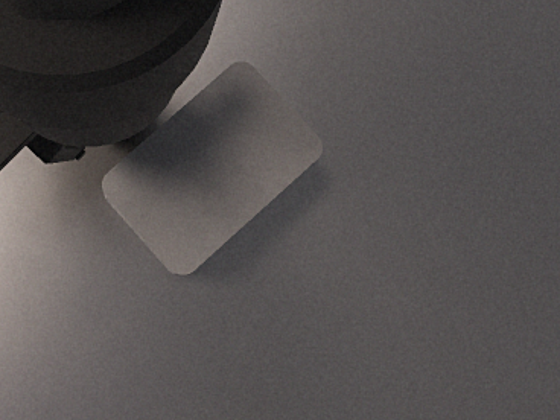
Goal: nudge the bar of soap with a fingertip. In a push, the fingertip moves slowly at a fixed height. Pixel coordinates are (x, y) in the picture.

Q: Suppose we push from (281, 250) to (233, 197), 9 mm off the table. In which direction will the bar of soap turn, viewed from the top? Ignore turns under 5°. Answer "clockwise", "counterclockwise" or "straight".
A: straight
